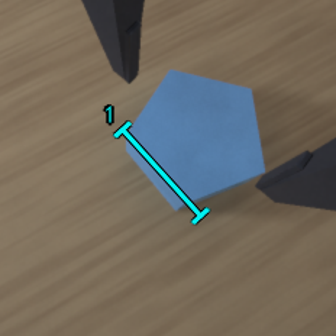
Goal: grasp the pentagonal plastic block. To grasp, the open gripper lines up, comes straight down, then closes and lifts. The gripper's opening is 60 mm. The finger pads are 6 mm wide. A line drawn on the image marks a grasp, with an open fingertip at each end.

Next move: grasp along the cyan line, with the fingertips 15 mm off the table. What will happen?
It's held firmly, and lifts cleanly.
